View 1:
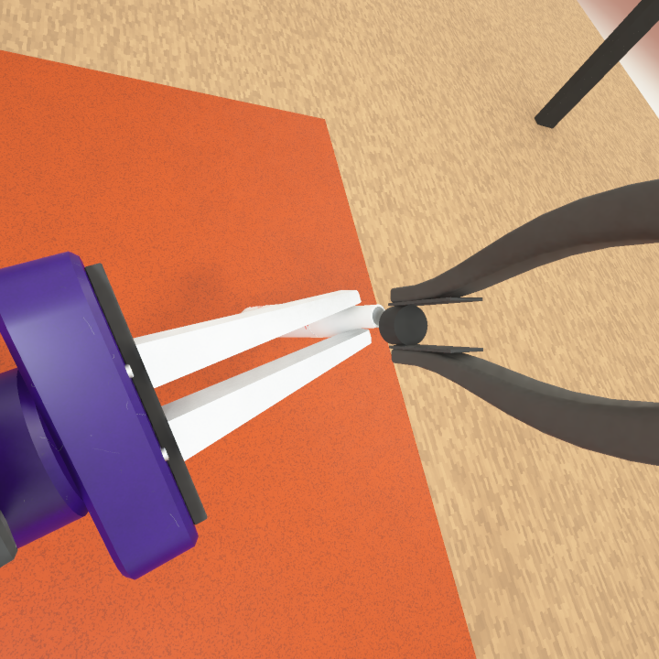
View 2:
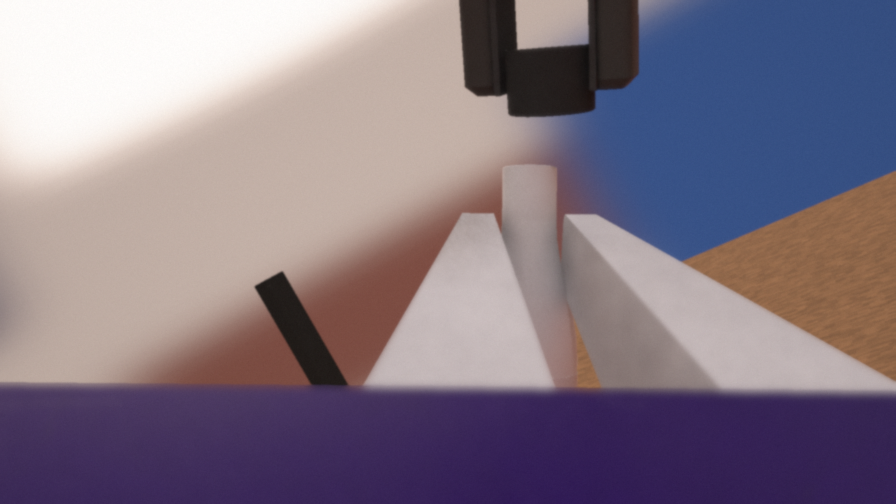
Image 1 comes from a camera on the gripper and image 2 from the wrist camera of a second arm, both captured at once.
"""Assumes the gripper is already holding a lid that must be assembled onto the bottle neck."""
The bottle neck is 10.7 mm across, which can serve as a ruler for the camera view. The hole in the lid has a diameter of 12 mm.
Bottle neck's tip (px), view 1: (378, 316)
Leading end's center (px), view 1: (394, 325)
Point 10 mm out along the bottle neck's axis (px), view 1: (395, 315)
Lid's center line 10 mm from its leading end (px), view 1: (408, 325)
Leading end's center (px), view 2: (551, 112)
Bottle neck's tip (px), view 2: (529, 167)
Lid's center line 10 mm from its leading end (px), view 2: (549, 58)
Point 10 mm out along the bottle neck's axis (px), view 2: (530, 117)
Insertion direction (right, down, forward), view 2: [-0.01, 1.00, 0.02]
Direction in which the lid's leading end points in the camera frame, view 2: [0.08, 0.96, 0.28]
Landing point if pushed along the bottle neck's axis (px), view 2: (550, 166)
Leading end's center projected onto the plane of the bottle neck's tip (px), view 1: (377, 325)

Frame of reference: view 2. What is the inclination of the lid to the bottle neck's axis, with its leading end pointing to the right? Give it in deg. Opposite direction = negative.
3

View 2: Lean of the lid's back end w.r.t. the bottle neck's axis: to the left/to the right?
Left

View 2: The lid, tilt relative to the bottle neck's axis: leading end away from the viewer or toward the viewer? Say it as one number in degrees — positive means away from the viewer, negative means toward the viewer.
16

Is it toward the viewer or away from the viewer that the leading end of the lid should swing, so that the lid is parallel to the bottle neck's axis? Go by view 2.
Toward

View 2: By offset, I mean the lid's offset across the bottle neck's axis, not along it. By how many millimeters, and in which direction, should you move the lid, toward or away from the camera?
2.4 mm away from the camera

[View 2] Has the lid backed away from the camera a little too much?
No

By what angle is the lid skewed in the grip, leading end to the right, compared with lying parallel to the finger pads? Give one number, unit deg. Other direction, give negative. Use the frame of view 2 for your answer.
0
